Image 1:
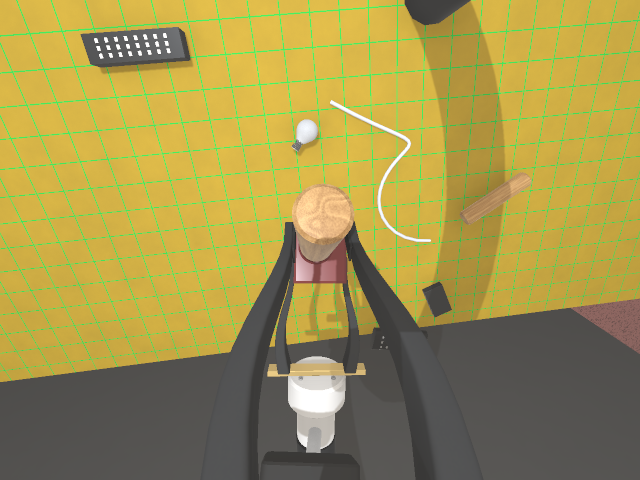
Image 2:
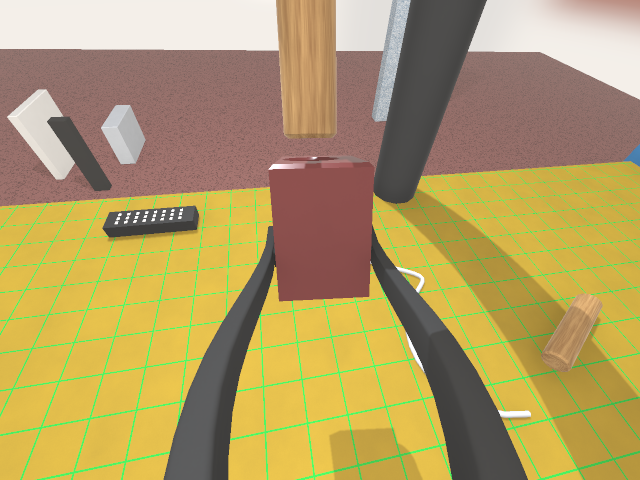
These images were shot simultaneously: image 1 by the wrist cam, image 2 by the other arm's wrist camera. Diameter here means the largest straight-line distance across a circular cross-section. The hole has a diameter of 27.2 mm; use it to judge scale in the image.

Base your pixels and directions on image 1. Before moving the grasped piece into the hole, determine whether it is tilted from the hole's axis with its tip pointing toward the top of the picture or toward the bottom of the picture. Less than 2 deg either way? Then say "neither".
neither
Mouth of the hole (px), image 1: (316, 246)
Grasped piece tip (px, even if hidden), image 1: (316, 245)
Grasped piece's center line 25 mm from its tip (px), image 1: (317, 241)
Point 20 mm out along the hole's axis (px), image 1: (316, 244)
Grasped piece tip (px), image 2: (310, 138)
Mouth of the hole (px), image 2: (311, 158)
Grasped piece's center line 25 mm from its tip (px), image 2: (308, 83)
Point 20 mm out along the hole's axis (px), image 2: (309, 117)
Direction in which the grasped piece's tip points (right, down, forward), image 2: [0.02, 0.94, 0.33]
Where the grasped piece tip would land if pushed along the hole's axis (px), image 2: (311, 158)
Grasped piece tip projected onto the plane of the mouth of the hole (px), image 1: (316, 246)
